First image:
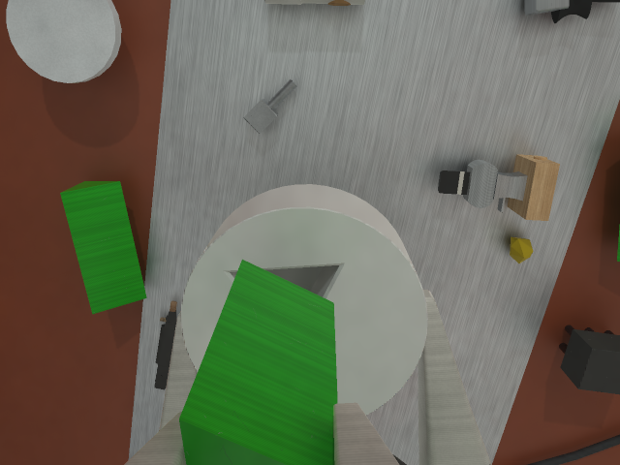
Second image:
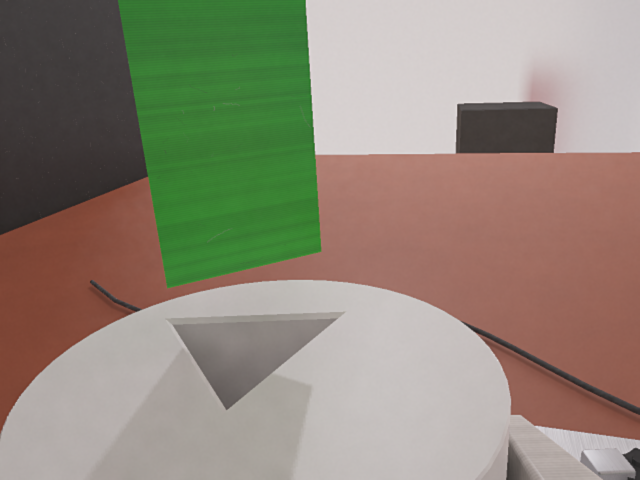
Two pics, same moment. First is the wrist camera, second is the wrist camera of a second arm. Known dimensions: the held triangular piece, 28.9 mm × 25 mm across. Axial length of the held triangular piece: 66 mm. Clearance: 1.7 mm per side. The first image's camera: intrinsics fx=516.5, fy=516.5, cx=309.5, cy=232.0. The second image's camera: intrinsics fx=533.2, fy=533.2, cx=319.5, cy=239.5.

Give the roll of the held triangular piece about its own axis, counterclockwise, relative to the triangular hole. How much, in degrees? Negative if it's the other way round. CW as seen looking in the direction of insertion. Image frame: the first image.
-32
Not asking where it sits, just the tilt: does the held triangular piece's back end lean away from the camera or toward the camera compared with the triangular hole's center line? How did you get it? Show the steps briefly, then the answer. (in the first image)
If it were straight, the held triangular piece would be seen about 26° from end-on
It's seen about 28° from end-on
Its back end leans 28 - 26 = 2° away from the camera, so its tip points toward the camera
Answer: away
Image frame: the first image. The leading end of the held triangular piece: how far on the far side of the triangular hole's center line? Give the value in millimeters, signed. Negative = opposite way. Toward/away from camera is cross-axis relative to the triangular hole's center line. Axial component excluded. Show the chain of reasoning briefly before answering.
The first image: tip at [275, 304], triangular hole at [287, 299]
The second image: tip at [234, 255], triangular hole at [246, 341]
Let g be the gap along the axis, d the offset away from the first image's camera, and s the offset to the right in the first image
s ≈ -3.1 mm
In the first image it looks 2.0 mm out along the axis: 0.43 g + 0.9 d + 0.02 s = 2.0
In the second image it looks 16.3 mm out along the axis: 0.88 g - 0.42 d - 0.21 s = 16.3
Solving: g = 15.4 mm, d = -5.1 mm
Answer: -5.1
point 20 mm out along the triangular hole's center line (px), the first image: [282, 329]
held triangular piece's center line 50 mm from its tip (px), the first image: [253, 422]
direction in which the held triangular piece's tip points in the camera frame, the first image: [0.03, -0.33, 0.94]
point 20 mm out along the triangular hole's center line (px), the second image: [235, 240]
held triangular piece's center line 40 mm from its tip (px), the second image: [207, 30]
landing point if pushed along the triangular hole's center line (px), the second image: [242, 327]
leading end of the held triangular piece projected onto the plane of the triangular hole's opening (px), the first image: [280, 283]
